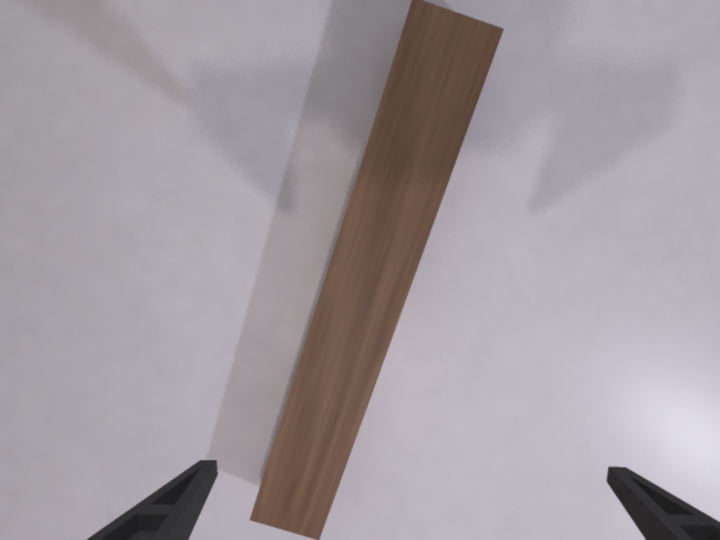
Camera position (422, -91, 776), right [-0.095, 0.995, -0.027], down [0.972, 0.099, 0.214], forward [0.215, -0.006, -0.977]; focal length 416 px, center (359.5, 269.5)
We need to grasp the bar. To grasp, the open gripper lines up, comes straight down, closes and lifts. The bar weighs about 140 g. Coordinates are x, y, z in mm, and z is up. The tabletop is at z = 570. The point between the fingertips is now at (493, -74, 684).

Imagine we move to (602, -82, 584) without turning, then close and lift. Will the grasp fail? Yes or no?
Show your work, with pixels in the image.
Open fingertips: (264, 515) and (444, 519)
Their height above the table: 14 mm
Way in: clear.
The fingers overlap it by 10 mm from their tips.
They only catch its edge, so the first finger pushes it aside.
Answer: Yes

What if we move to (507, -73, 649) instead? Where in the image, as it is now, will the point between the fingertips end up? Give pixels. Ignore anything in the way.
(398, 437)
